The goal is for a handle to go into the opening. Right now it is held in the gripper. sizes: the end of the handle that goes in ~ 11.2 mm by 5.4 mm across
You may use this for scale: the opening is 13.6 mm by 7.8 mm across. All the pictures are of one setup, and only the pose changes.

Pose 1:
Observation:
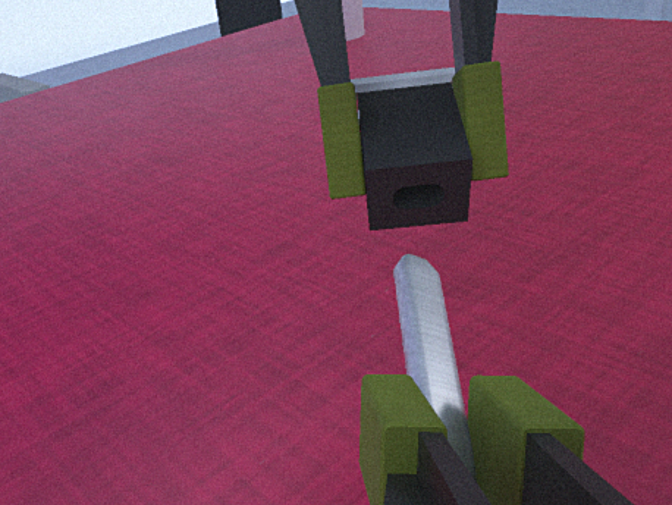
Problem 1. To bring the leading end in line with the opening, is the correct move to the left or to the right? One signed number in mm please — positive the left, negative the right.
-3.6
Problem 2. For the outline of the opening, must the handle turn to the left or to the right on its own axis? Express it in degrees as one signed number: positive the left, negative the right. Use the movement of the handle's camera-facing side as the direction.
32
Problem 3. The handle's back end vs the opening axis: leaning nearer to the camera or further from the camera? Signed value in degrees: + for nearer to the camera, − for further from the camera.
0
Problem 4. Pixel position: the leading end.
(414, 261)
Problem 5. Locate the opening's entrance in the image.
(418, 196)
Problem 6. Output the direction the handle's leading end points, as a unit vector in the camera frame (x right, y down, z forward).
[0.00, -0.75, 0.66]

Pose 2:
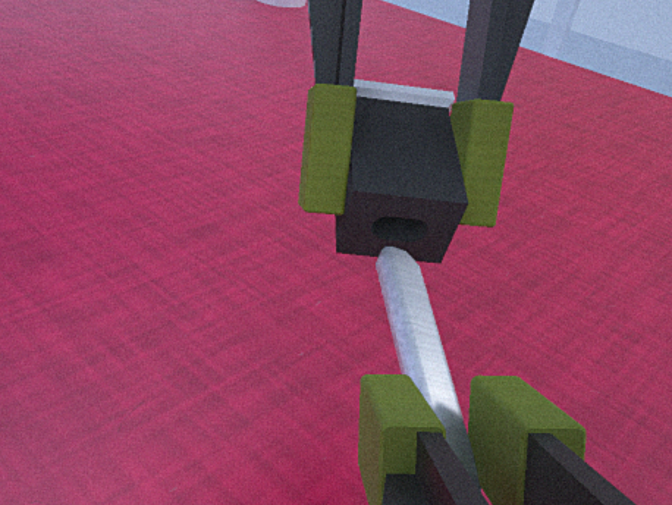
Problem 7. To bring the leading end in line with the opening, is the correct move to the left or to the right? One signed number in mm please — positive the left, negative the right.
-1.8
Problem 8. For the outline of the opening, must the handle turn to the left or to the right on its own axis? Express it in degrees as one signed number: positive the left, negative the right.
23
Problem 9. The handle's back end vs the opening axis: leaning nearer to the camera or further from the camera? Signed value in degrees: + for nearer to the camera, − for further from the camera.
-2
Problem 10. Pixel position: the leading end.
(394, 253)
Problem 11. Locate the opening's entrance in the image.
(399, 229)
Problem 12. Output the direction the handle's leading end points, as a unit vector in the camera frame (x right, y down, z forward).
[-0.11, -0.79, 0.61]

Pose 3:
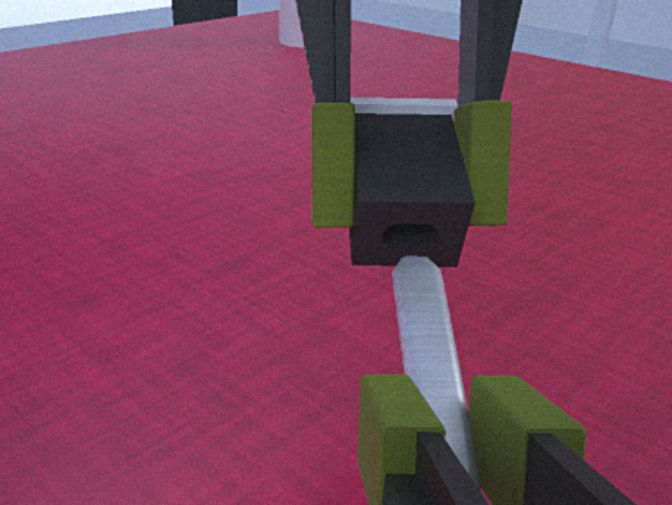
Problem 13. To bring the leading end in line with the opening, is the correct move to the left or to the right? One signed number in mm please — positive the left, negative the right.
0.0
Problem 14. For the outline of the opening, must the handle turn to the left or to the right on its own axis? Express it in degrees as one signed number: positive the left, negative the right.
0
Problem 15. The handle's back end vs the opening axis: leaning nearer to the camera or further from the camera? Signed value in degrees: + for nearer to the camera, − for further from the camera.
0
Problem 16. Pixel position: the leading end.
(414, 261)
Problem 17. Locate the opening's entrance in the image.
(410, 235)
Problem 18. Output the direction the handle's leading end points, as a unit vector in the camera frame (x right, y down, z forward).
[0.00, -0.75, 0.66]

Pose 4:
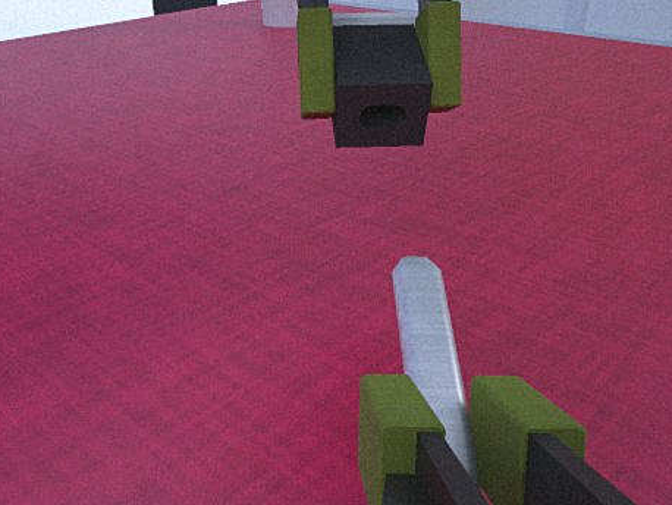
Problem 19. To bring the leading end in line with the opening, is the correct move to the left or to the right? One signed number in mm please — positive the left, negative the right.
0.0
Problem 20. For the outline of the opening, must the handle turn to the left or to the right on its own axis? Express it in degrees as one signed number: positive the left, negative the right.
1
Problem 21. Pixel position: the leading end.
(414, 261)
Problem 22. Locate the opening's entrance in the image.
(382, 116)
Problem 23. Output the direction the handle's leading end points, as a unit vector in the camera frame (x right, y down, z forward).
[0.00, -0.75, 0.66]

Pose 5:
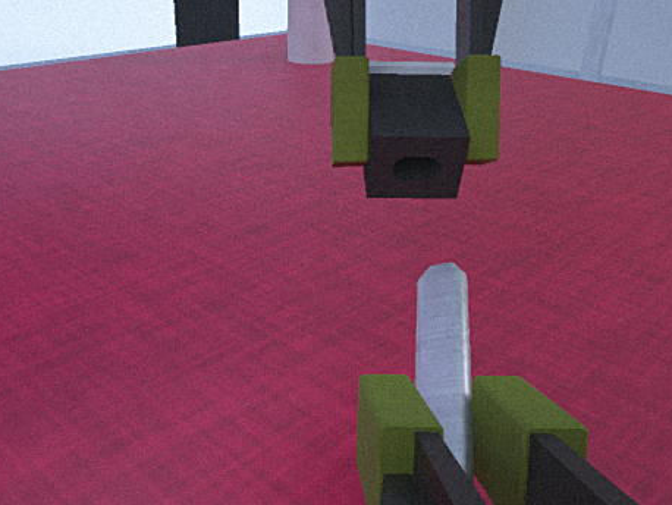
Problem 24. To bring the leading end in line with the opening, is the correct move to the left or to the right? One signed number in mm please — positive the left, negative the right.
0.9
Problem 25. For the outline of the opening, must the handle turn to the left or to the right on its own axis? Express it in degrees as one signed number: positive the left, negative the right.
-24
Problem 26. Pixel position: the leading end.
(441, 269)
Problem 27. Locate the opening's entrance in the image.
(416, 168)
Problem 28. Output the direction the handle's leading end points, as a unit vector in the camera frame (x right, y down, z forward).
[0.15, -0.71, 0.69]

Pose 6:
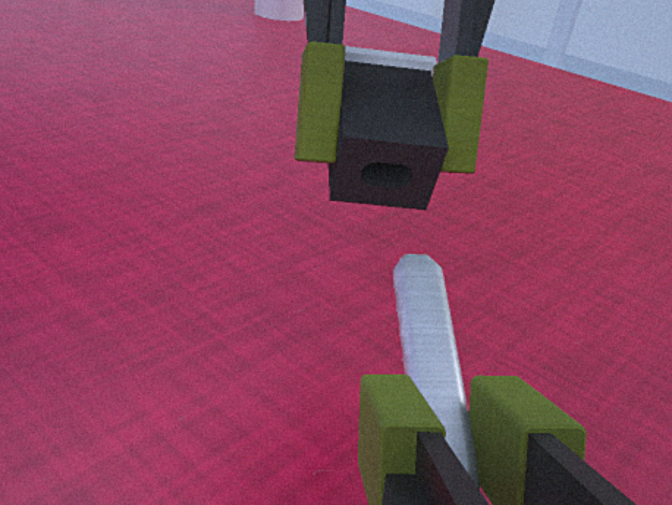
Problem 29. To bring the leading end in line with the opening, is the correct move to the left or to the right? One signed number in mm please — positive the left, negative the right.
4.0
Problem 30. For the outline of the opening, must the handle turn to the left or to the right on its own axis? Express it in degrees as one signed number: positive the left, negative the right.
-6
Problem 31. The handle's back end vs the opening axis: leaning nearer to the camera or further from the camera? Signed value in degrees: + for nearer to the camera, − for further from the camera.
0
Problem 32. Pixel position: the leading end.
(415, 259)
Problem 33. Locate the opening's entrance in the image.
(387, 175)
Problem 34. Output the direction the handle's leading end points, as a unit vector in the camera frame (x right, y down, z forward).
[0.01, -0.76, 0.65]
